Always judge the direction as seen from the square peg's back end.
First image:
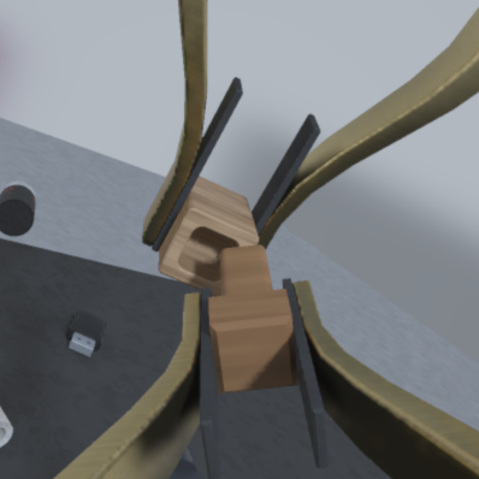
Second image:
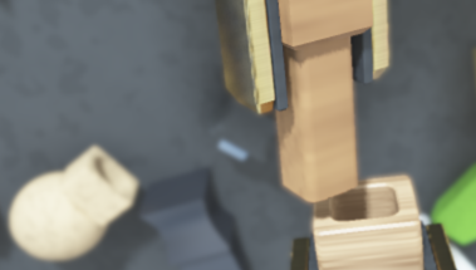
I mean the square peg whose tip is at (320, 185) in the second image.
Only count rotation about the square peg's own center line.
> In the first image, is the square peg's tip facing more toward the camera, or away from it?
away
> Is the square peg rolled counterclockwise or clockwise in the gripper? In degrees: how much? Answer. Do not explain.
0 deg
